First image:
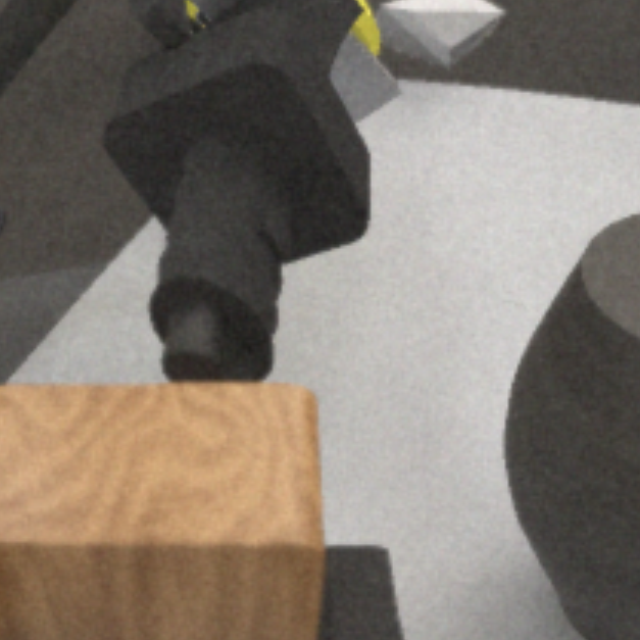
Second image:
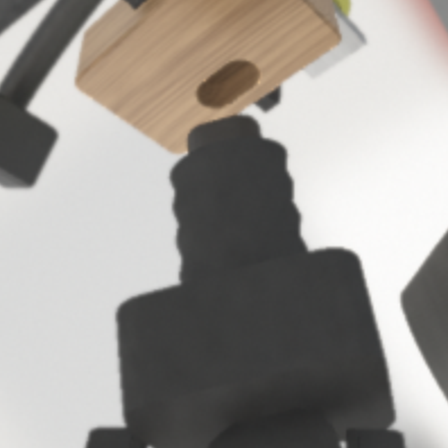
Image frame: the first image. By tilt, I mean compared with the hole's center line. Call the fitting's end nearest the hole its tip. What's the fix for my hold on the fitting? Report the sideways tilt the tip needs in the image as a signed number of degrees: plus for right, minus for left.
5°

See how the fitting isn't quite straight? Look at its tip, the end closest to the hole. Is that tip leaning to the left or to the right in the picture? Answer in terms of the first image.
Left

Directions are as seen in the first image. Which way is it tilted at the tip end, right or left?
left

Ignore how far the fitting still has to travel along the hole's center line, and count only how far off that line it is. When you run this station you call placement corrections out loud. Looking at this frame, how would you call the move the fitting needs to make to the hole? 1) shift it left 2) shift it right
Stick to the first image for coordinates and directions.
2

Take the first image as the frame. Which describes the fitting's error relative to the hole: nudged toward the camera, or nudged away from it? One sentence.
It's nudged away from the camera.

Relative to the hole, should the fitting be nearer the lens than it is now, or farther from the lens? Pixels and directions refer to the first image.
Nearer

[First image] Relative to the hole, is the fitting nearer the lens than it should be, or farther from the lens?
Farther
